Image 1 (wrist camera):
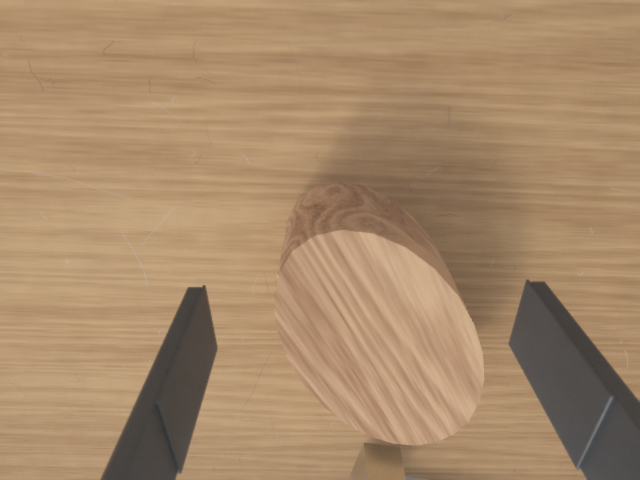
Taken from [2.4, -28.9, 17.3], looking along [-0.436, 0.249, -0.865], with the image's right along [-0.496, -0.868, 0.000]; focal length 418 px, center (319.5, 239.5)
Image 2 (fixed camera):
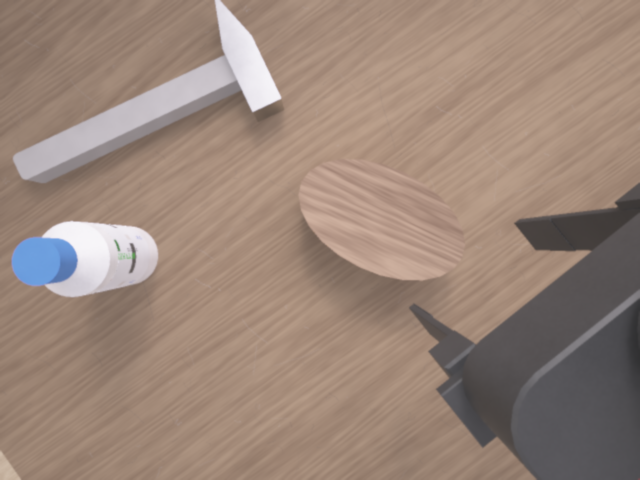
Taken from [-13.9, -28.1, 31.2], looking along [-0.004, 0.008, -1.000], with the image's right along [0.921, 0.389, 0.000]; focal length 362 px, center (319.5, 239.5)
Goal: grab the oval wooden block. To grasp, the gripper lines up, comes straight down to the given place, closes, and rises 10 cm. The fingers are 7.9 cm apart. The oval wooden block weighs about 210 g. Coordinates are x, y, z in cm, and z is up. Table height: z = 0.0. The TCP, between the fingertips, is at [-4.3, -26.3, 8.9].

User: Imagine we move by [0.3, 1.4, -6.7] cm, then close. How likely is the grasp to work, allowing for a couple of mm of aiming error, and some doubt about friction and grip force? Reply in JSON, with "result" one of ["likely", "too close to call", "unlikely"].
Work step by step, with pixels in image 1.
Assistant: Open fingertips: [217, 217] and [413, 213]
Their height above the table: 2.2 cm
Way in: a finger hits the oval wooden block at [423, 259].
Answer: {"result": "unlikely"}
